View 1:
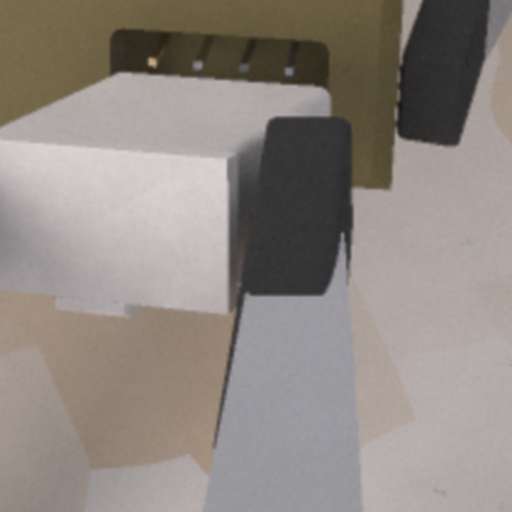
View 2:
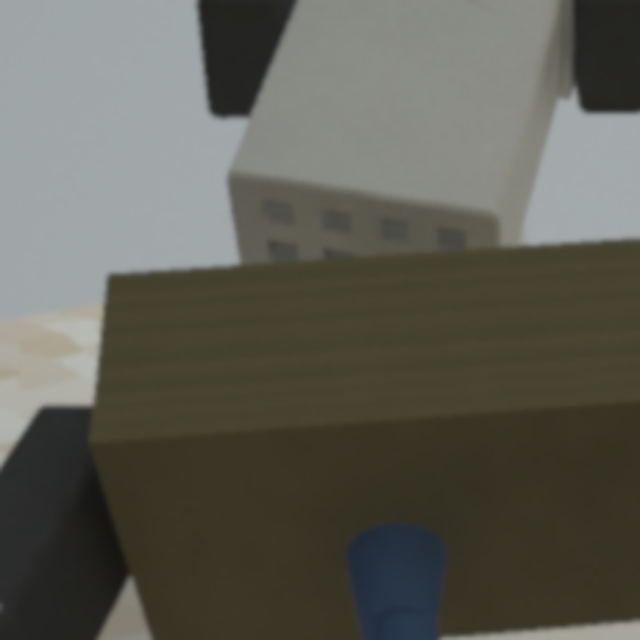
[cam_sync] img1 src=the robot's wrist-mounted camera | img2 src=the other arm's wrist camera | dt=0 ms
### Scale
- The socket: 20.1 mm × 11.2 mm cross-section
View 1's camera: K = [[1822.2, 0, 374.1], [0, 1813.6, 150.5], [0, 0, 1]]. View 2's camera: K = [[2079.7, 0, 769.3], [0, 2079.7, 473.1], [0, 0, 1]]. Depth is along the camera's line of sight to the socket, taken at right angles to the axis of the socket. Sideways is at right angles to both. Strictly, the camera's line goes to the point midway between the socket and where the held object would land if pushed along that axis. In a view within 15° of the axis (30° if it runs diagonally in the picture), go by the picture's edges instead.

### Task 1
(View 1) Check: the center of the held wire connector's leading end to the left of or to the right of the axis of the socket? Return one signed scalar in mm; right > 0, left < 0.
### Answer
1.7
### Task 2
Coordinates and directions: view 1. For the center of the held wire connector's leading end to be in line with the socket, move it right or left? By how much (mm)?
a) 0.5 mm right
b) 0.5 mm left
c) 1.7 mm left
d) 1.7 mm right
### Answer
c
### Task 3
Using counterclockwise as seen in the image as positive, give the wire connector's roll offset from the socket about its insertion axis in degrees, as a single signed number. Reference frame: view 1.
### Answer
3
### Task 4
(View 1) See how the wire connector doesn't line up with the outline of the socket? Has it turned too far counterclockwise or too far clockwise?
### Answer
counterclockwise
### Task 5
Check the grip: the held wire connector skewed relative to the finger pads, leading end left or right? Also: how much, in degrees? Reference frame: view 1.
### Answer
right, 15°
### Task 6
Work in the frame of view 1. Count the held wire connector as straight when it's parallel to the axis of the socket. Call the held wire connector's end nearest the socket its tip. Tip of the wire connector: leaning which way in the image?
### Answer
Right
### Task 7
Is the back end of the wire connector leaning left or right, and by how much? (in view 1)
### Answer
Left, 15°
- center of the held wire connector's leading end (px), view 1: (220, 141)
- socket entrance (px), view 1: (218, 93)
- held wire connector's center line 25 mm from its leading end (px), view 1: (96, 219)
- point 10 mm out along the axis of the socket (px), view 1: (205, 126)
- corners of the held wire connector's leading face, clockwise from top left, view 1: (112, 71), (332, 87), (331, 213), (115, 193)
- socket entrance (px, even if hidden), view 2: (392, 371)
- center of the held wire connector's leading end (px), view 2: (366, 246)
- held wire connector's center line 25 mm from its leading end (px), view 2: (441, 22)
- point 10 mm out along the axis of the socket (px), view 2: (390, 272)
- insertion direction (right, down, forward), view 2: [0.14, 0.75, -0.65]
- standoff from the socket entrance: 13.2 mm
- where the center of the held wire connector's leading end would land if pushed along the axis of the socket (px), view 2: (367, 375)
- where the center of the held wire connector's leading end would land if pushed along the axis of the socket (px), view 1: (236, 96)
